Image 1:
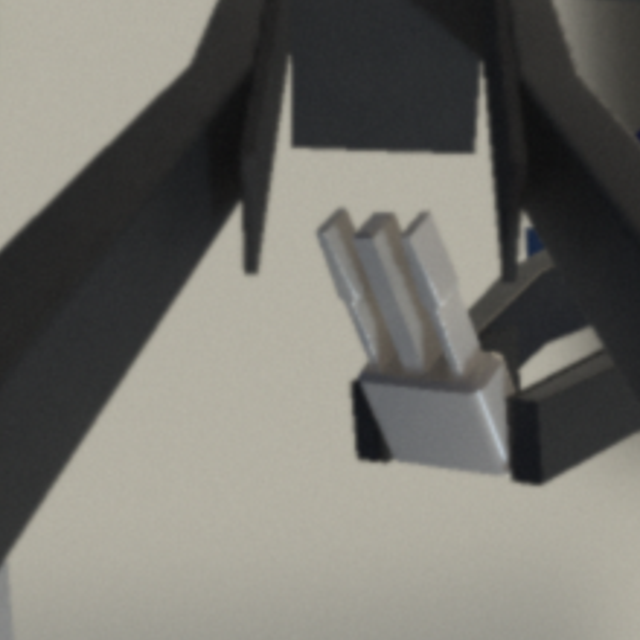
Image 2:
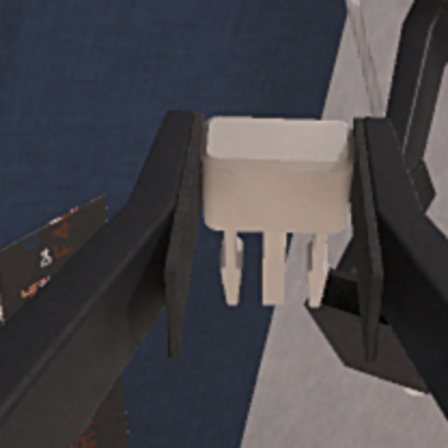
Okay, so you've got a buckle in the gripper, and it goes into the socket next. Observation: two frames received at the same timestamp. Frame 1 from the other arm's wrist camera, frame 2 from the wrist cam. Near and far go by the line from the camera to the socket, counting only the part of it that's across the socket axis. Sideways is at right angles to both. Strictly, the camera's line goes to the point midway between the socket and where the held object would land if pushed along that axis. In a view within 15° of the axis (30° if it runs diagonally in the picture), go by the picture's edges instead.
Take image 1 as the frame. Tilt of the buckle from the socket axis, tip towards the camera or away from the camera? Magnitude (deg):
away, 8°
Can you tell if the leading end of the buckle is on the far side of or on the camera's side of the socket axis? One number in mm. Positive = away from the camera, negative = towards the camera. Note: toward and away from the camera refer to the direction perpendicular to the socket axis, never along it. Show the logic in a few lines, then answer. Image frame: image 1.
Image 1: tip at (372, 222), socket at (384, 128)
Image 2: tip at (273, 290), socket at (359, 299)
Let g be the gap along the axis, d the offset away from image 1's camera, and s the offset to the right in image 1
s ≈ -1.1 mm
In image 1 it looks 12.5 mm out along the axis: 0.82 g - 0.57 d = 12.5
In image 2 it looks -11.8 mm across the axis (right is positive): -0.8 d + 0.6 s = -11.8
Solving: g = 24.9 mm, d = 13.9 mm
Final answer: 13.9
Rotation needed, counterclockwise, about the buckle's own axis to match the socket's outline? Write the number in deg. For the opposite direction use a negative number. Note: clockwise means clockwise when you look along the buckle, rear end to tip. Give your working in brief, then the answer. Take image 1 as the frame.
Across its tip, its midline runs from (326, 220) to (420, 224)
Matched to the socket, that would run from (317, 236) to (428, 208)
So it's rolled about 29° counterclockwise
Final answer: -29
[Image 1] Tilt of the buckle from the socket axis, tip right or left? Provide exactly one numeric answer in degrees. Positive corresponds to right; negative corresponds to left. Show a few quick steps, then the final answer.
Tip at (372, 222)
30 mm back along its center line: (439, 394)
If it were straight, that would be at (369, 382)
The difference has a component of 70.0 px right
At about 7.03 px/mm, that's 70.0 / 7.03 = 10.0 mm
Its rear end leans asin(10.0 / 30) = 19° that way, so its tip points left
Final answer: -19
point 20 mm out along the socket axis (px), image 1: (380, 261)
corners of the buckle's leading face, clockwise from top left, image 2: (228, 274), (319, 276), (319, 307), (227, 304)
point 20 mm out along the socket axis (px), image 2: (326, 242)
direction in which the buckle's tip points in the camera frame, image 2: [-0.09, 0.68, 0.73]
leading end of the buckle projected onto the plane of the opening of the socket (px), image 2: (320, 358)
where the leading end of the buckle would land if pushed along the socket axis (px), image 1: (376, 62)
